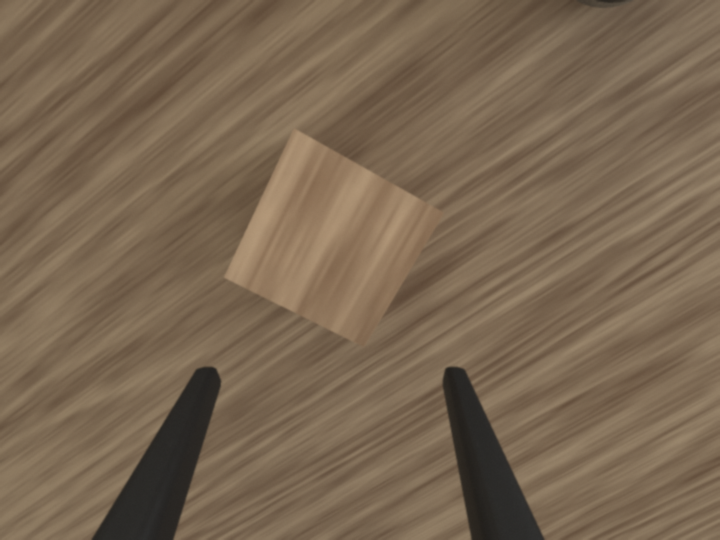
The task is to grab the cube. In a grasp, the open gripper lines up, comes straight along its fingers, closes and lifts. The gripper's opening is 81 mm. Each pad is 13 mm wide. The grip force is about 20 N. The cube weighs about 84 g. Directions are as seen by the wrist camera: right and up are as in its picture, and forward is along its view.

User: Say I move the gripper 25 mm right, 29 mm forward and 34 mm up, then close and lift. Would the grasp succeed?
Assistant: No

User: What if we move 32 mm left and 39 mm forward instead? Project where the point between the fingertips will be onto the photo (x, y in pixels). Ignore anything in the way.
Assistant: (268, 351)

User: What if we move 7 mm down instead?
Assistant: (331, 394)

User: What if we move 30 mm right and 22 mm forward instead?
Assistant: (406, 360)

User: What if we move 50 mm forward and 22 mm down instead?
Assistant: (338, 391)

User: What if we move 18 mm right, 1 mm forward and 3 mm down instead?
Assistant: (381, 383)
